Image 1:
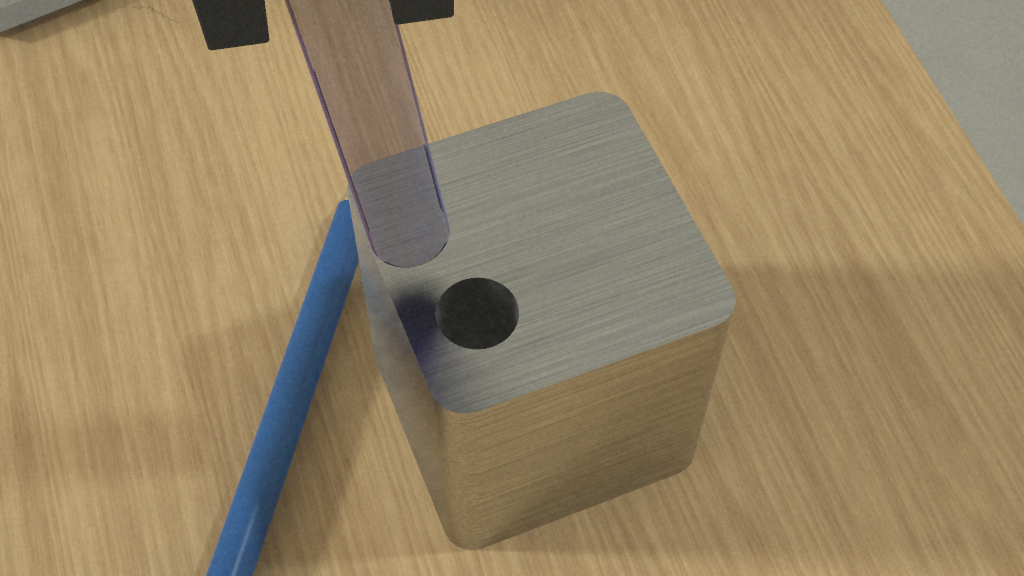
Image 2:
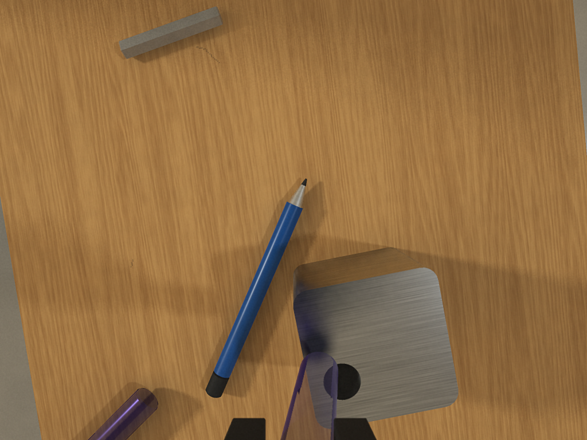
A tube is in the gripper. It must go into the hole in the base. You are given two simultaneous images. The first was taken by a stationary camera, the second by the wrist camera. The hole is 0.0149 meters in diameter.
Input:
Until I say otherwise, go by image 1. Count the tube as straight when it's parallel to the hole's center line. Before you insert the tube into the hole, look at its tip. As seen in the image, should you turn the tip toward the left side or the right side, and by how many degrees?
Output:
The left side, 6 degrees
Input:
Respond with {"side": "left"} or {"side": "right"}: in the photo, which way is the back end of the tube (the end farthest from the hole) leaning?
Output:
{"side": "left"}
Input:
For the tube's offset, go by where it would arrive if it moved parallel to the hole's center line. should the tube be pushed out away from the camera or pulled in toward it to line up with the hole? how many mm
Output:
pulled in toward the camera, 9 mm
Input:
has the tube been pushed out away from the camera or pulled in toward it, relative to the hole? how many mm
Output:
pushed out away from the camera, 9 mm
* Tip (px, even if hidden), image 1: [410, 236]
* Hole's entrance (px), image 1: [477, 312]
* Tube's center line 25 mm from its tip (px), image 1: [383, 148]
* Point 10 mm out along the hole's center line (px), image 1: [476, 283]
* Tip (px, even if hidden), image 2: [319, 369]
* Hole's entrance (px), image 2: [342, 381]
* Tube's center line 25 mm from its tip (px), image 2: [314, 397]
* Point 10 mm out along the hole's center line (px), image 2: [344, 392]
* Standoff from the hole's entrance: 13 mm
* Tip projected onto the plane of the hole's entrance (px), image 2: [317, 357]
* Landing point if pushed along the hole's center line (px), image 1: [414, 275]
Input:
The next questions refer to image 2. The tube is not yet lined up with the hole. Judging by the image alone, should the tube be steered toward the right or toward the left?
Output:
Toward the right
